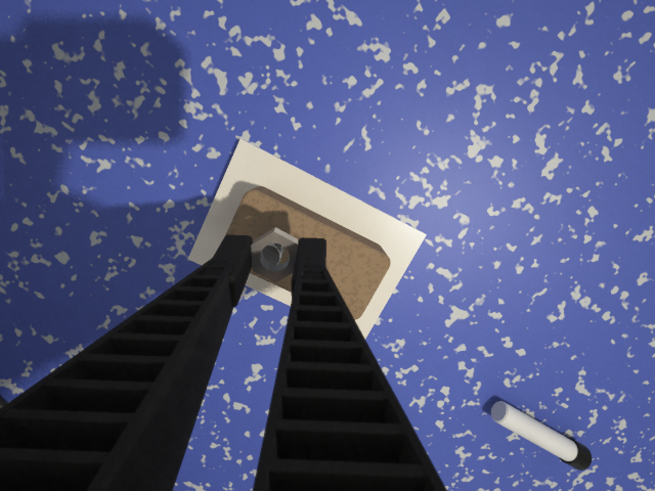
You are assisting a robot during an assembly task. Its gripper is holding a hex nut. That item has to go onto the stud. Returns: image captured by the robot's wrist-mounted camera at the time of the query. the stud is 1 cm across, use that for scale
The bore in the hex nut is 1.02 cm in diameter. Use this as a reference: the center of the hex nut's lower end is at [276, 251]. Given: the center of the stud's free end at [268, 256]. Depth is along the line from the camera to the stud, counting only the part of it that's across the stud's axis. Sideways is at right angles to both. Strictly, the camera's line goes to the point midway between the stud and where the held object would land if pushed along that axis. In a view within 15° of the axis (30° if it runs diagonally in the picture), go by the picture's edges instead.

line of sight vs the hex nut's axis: 15°
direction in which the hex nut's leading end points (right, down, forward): [-0.07, -0.23, 0.97]
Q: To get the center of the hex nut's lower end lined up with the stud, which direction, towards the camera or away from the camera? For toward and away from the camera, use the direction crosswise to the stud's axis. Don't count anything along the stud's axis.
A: away
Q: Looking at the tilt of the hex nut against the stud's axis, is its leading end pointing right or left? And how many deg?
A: 2° left
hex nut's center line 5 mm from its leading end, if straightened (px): [274, 255]
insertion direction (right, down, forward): [-0.02, -0.23, 0.97]
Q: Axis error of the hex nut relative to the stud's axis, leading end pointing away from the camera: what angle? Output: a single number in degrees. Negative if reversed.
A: 2
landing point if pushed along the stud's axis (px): [277, 248]
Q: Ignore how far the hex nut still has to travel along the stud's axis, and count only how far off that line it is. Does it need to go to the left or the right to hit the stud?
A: left
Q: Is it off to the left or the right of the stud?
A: right
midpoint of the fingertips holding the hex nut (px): [276, 250]
